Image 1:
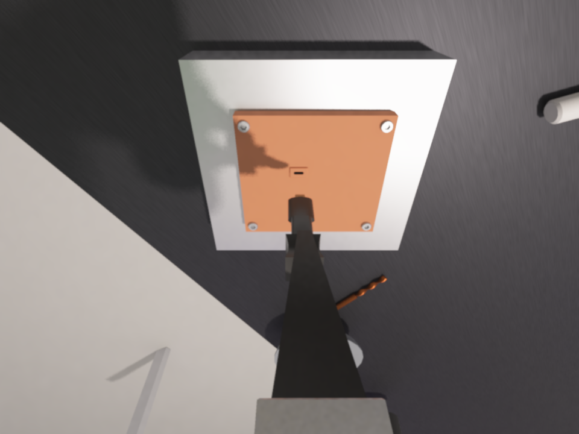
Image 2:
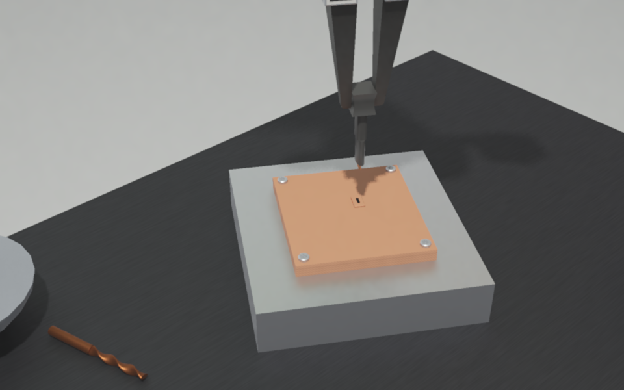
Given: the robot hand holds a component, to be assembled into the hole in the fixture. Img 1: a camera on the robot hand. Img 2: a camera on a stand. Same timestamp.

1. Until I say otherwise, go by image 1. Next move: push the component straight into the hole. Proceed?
Yes. It's lined up and straight, so push it straight in.
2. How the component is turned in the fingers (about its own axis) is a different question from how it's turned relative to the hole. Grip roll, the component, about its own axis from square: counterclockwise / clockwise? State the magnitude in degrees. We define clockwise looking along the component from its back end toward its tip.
Hard to tell from this view: probably between 22° clockwise and 6° counterclockwise. I'd look again from closer, or from another side.
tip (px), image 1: (299, 195)
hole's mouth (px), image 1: (298, 173)
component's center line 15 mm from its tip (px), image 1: (300, 211)
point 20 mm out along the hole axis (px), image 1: (299, 191)
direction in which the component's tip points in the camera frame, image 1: [0.00, -0.60, 0.80]
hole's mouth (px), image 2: (357, 200)
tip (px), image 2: (359, 167)
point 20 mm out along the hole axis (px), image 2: (358, 173)
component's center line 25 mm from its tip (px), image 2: (360, 131)
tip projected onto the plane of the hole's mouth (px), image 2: (357, 200)
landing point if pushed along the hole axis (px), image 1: (298, 173)
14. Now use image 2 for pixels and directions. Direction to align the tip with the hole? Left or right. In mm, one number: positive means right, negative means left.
0
